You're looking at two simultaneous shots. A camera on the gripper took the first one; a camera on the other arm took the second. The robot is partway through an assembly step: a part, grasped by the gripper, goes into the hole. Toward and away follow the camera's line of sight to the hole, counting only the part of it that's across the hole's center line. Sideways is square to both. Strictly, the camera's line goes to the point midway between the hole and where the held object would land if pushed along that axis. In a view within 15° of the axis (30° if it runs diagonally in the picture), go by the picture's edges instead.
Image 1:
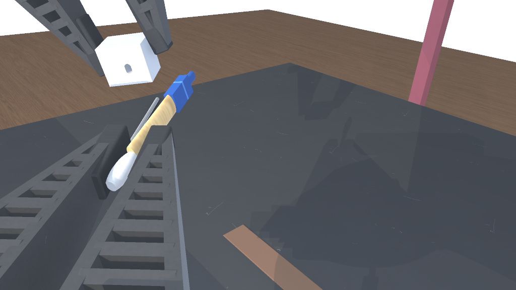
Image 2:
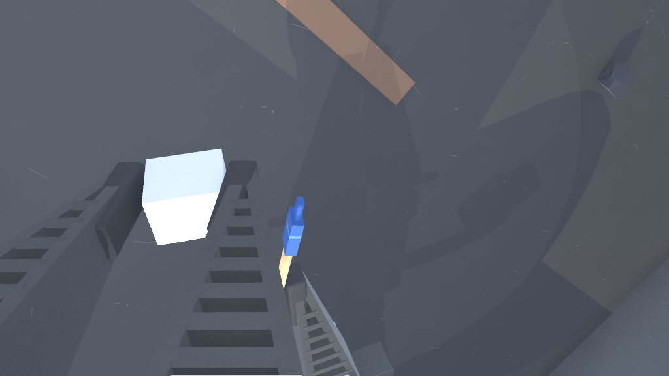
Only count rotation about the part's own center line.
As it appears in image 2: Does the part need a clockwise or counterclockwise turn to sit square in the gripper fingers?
Counterclockwise
